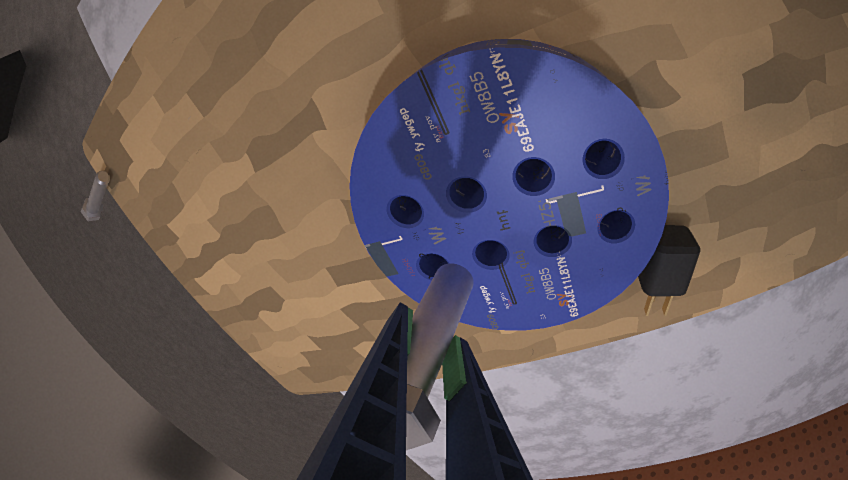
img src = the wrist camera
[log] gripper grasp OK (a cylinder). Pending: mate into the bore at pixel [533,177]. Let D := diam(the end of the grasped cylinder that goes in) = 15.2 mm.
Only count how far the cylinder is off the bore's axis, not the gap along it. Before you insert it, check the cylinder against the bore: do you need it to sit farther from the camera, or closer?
Closer

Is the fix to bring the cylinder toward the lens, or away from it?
Toward the lens, 28.5 mm.

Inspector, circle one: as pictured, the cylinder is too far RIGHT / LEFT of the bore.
Left

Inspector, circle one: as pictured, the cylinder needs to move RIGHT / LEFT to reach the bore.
Right

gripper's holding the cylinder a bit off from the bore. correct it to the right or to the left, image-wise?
to the right

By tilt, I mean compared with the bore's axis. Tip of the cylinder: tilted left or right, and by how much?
Right by 7°

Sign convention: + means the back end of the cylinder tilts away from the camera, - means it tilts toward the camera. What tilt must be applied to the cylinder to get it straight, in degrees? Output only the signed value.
+4

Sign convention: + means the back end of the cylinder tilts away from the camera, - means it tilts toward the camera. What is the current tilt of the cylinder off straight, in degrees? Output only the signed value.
-4
